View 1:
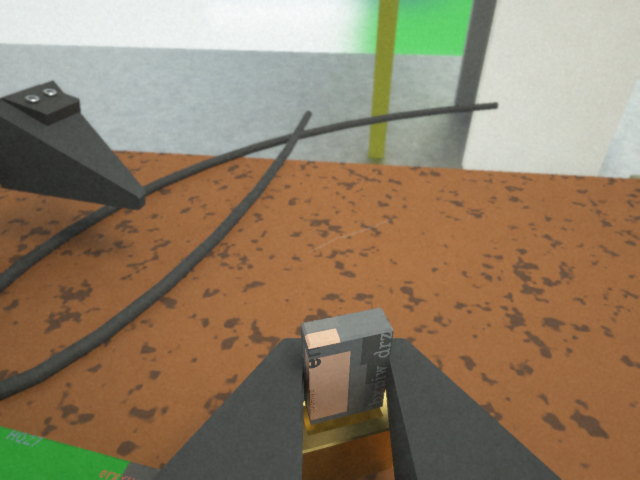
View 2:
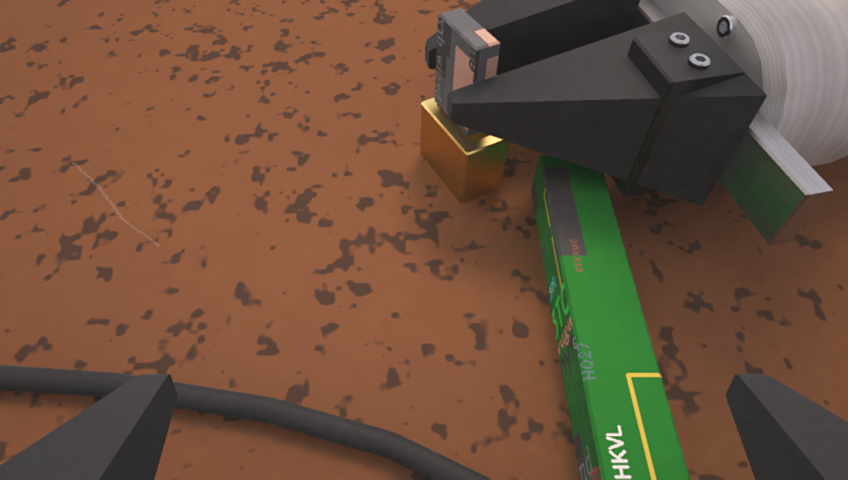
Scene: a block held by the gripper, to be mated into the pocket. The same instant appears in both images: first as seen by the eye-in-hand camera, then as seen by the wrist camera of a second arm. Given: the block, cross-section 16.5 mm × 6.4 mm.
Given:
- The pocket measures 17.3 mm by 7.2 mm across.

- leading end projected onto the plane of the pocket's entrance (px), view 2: [460, 118]
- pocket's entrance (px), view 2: [464, 118]
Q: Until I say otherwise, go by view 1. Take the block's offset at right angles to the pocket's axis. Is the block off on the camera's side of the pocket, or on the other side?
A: the other side
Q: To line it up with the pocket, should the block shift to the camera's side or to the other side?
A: the camera's side
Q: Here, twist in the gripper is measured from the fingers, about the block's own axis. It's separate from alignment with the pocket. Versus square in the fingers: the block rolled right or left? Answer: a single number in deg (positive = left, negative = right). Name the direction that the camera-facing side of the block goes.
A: -15
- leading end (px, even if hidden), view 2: [460, 115]
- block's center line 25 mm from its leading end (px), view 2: [468, 29]
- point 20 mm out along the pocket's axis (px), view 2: [471, 52]
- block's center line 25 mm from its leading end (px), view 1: [346, 327]
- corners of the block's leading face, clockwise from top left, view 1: [306, 401], [371, 386], [379, 406], [312, 423]
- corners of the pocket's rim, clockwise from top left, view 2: [436, 104], [459, 96], [494, 133], [470, 142]
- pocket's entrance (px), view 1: [341, 411]
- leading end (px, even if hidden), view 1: [342, 404]
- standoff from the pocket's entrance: 1 mm
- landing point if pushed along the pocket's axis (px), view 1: [342, 406]
